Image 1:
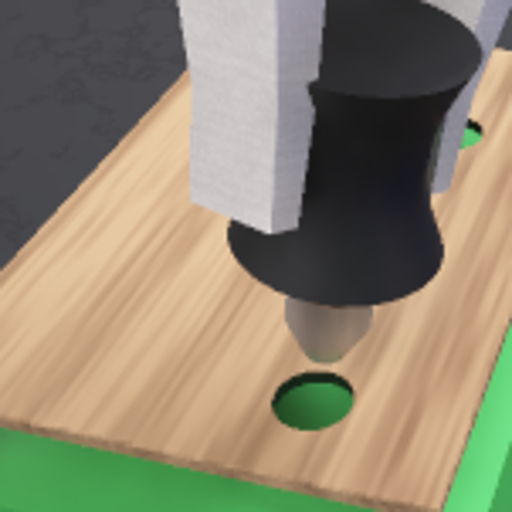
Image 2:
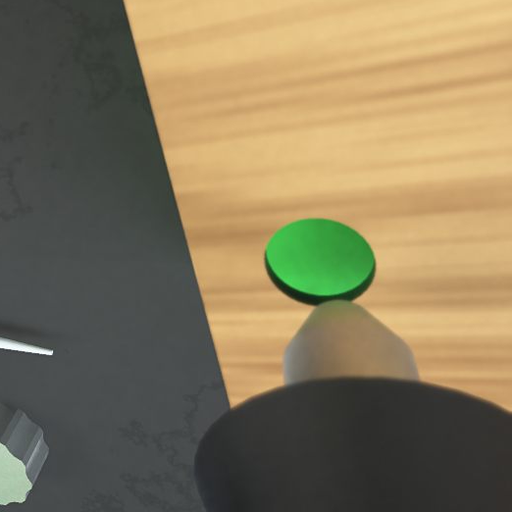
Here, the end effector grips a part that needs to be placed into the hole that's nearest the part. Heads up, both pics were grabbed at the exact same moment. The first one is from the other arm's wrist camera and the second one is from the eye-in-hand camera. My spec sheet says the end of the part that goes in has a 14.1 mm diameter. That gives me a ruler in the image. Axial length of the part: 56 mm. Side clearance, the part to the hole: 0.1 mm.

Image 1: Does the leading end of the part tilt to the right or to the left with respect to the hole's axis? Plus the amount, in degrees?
left, 11°
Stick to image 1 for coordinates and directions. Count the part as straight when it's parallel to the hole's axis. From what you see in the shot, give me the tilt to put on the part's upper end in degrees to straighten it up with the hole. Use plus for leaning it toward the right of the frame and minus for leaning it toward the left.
-11°
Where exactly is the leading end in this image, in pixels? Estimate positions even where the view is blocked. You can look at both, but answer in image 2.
(339,321)
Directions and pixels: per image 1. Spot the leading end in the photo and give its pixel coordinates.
(324,349)
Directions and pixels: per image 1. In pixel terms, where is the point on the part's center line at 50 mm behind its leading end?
(355,77)
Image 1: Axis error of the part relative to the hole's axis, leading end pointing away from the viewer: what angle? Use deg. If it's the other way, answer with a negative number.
0
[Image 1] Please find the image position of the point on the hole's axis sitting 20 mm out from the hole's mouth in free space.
(299,312)
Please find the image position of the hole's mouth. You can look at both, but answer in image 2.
(318,263)
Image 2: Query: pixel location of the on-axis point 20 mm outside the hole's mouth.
(314,357)
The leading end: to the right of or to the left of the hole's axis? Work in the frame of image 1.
right
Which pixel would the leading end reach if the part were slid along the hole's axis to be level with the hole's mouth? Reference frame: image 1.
(330,392)
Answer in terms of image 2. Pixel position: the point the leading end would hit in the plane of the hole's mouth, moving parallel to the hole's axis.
(339,276)
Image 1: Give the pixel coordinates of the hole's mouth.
(313,399)
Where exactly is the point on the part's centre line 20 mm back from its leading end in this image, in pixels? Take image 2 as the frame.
(364,467)
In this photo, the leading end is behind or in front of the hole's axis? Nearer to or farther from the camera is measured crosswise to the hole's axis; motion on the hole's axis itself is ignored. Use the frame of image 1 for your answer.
behind
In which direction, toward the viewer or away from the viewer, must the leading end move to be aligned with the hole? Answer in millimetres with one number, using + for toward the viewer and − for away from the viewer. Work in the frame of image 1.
1.0
